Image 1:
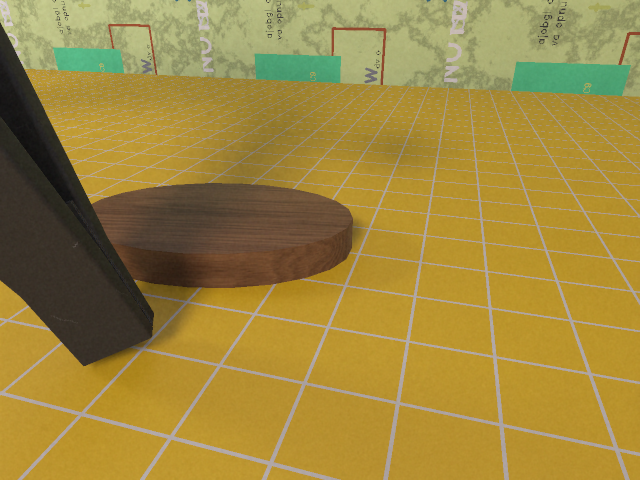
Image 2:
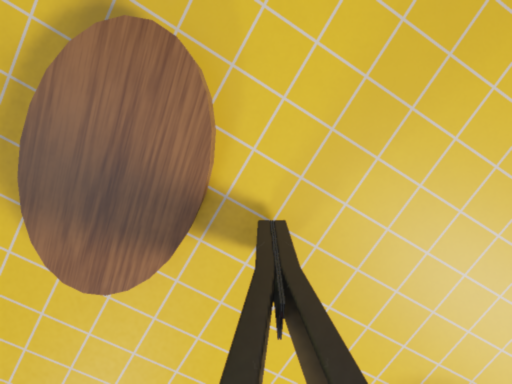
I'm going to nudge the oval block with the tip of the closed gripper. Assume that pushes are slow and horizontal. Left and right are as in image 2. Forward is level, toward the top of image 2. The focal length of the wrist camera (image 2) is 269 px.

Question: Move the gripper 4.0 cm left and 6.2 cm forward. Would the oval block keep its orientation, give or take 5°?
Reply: No
